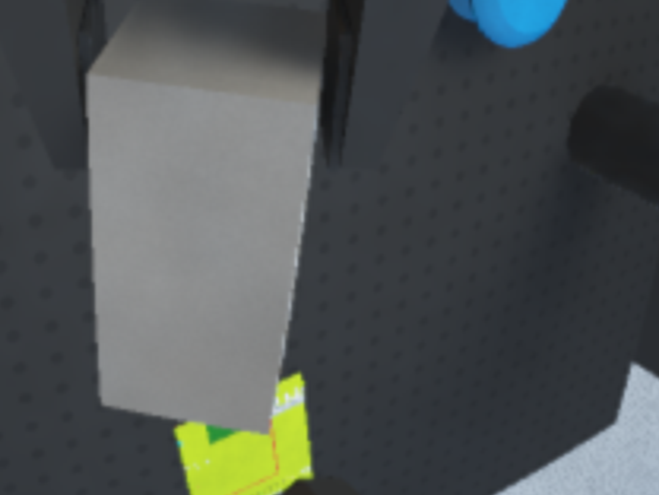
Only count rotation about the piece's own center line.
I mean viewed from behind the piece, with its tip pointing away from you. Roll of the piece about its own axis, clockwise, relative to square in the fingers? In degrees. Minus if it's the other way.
10

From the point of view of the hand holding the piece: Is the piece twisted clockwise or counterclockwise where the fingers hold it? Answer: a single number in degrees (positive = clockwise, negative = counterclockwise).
10

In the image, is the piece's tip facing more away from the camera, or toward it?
Away

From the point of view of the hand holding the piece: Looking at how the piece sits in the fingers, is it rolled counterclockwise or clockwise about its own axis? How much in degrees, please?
10° clockwise
